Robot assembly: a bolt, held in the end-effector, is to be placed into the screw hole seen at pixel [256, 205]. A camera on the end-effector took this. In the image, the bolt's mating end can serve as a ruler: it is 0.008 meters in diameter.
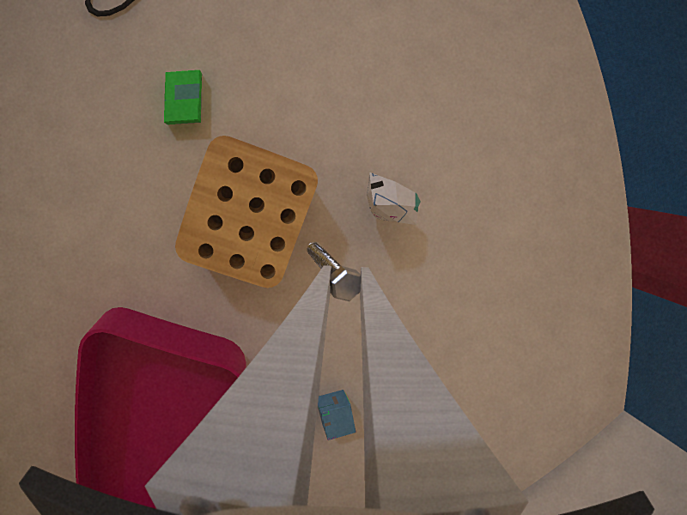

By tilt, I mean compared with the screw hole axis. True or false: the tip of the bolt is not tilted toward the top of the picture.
False

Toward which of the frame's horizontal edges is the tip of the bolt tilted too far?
Toward the top edge

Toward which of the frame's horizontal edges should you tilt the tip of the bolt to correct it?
Toward the bottom edge

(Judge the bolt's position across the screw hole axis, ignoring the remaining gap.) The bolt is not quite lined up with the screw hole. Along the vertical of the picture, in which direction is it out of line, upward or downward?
Downward

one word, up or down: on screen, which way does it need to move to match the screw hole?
up

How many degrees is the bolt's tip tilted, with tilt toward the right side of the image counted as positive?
-6°

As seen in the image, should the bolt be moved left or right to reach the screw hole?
Left

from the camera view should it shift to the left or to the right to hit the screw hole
to the left
